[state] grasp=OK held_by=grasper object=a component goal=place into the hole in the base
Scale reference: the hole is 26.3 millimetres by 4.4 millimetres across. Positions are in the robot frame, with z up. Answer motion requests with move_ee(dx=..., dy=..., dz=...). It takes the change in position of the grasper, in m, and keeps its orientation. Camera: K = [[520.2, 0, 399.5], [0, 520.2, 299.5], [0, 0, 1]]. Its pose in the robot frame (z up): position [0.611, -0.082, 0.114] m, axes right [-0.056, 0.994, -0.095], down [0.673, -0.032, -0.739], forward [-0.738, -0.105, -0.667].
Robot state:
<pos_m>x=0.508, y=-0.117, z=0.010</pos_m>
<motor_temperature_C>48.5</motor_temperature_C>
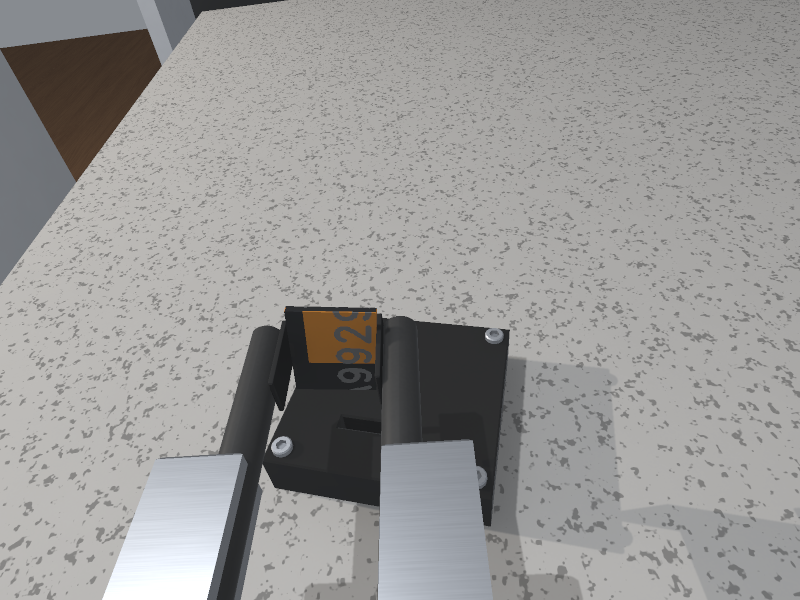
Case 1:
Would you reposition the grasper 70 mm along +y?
move_ee(dx=0.000, dy=0.070, dz=0.000)
